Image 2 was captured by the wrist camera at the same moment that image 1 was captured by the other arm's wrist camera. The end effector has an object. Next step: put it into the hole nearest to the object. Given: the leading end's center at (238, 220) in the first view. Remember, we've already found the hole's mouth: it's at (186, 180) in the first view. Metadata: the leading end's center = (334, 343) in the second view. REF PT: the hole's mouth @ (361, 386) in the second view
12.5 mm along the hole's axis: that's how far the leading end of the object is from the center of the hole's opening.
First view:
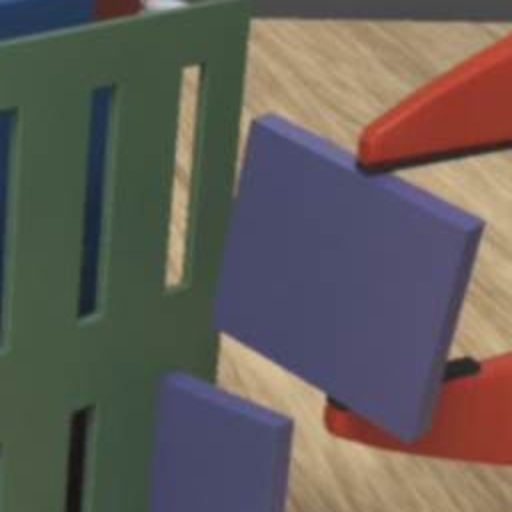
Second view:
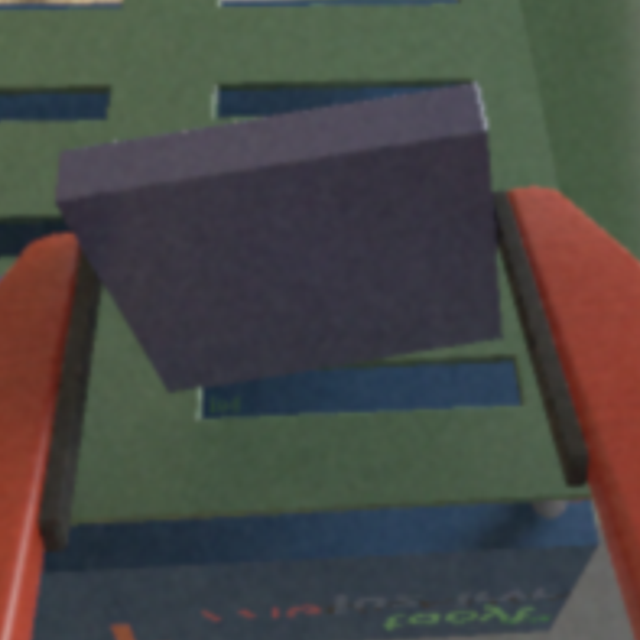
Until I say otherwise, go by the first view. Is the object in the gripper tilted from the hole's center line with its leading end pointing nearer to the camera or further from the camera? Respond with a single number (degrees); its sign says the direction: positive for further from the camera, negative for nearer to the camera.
-4
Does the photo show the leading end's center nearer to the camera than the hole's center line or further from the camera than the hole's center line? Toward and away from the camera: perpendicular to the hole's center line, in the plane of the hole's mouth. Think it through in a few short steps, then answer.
The first view: leading end at (238, 220), hole at (186, 180)
The second view: leading end at (334, 343), hole at (361, 386)
Let g be the gap along the axis, d the offset away from the first view's camera, and s the offset downward in the first view
s ≈ 3.7 mm
In the first view it looks 11.0 mm out along the axis: 0.81 g + 0.59 d = 11.0
In the second view it looks 4.5 mm out along the axis: 0.39 g - 0.89 d + 0.23 s = 4.5
Solving: g = 12.6 mm, d = 1.4 mm
=> further
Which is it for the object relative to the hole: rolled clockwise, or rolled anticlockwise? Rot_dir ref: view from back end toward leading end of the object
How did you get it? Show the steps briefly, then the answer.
Across its leading end, its midline runs from (217, 319) to (260, 114)
Matched to the hole, that would run from (214, 321) to (264, 113)
So it's rolled about 3° anticlockwise
=> anticlockwise
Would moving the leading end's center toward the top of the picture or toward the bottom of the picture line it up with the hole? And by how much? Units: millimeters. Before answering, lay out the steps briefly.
Leading end at (238, 220), hole at (186, 180)
Gap along the axis ≈ 12.5 mm
Pushed straight in, it lands at (184, 201)
Its miss has a component of 20.5 px toward the bottom of the picture
Scale that way ≈ 5.56 px/mm
Offset = 20.5 / 5.56 = 3.7 mm
=> up, 3.7 mm
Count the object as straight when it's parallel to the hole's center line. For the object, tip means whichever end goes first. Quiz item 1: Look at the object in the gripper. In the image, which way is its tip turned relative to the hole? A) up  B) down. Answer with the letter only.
A
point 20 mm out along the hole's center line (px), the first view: (274, 210)
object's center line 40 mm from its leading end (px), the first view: (421, 321)
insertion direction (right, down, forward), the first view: [-0.77, -0.28, 0.57]
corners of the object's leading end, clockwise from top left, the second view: (169, 348), (494, 295), (503, 339), (169, 394)
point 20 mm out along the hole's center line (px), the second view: (368, 315)
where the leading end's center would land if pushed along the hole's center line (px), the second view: (331, 386)
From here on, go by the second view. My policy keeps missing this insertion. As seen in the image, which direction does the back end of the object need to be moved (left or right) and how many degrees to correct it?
Right, 9 degrees
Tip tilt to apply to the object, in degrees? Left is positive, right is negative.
+9°
